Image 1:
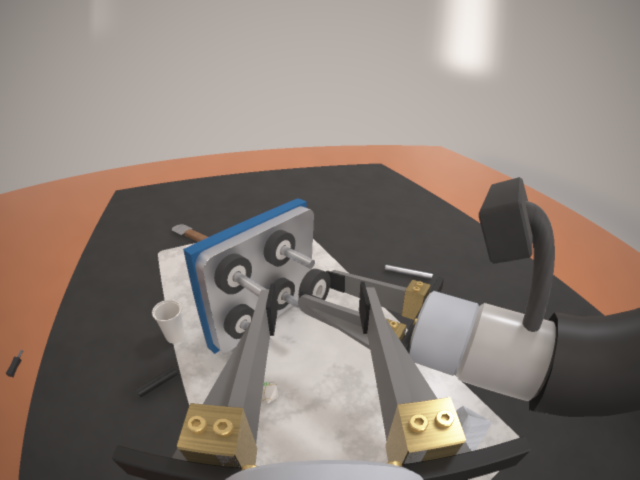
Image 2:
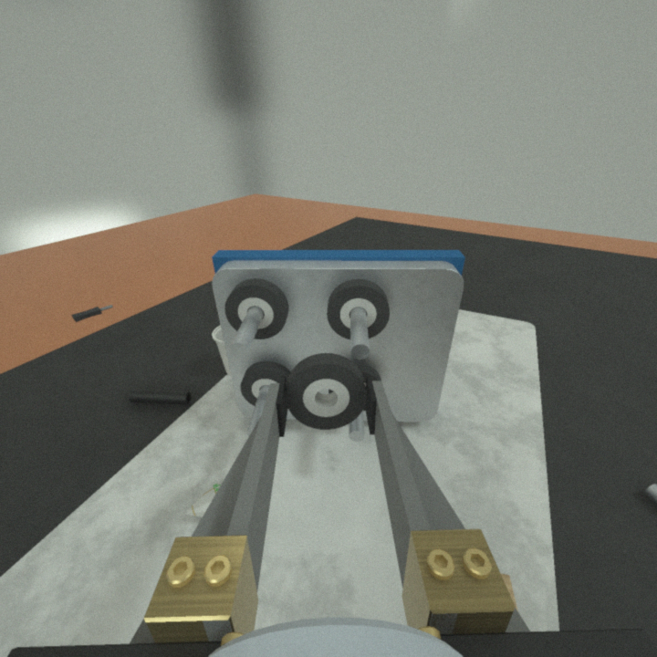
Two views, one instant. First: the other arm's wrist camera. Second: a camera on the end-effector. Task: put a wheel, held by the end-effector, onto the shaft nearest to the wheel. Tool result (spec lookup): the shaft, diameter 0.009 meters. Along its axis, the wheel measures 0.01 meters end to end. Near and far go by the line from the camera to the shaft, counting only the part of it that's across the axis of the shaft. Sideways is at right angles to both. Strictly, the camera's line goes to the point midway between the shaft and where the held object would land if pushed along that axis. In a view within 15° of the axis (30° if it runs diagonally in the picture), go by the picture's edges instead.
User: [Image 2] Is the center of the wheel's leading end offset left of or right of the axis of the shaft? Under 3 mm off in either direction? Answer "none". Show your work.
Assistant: Leading end at (326, 385), shaft at (360, 351)
Gap along the axis ≈ 11.4 mm
Pushed straight on, it lands at (327, 370)
Its miss has a component of 32.9 px left
Scale that way ≈ 2.04 px/mm
Offset = 32.9 / 2.04 = 16.1 mm
Answer: Left
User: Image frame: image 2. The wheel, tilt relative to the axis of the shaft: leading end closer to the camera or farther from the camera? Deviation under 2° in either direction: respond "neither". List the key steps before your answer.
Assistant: If it were straight, the wheel would be seen about 41° from end-on
It's seen about 35° from end-on
Its tail end leans 41 - 35 = 6° closer to the camera, so its leading end points farther from the camera
Answer: Farther
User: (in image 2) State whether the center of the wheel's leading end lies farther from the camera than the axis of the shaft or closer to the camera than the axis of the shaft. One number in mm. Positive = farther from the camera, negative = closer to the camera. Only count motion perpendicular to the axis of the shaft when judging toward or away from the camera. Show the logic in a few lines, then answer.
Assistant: Image 2: leading end at (326, 385), shaft at (360, 351)
Image 1: leading end at (310, 287), shaft at (312, 264)
Let g be the gap along the axis, d the offset away from image 2's camera, and s the offset to the right in image 2
s ≈ -16.1 mm
In image 2 it looks 14.9 mm out along the axis: 0.58 g + 0.81 d + 0.07 s = 14.9
In image 1 it looks 7.5 mm out along the axis: 0.86 g + 0.33 d + 0.38 s = 7.5
Solving: g = 11.4 mm, d = 11.6 mm
Answer: 11.6
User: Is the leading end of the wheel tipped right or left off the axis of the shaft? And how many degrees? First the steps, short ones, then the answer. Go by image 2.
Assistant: Leading end at (326, 385)
10 mm back along its center line: (326, 398)
If it were straight, that would be at (324, 400)
The difference has a component of 1.5 px right
At about 2.23 px/mm, that's 1.5 / 2.23 = 0.7 mm
Its tail end leans asin(0.7 / 10) = 4° that way, so its leading end points left
Answer: Left, 4°
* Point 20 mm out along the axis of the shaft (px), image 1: (329, 272)
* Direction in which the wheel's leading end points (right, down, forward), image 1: [-0.83, -0.22, 0.52]
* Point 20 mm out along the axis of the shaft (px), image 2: (361, 379)
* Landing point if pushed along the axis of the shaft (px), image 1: (300, 282)
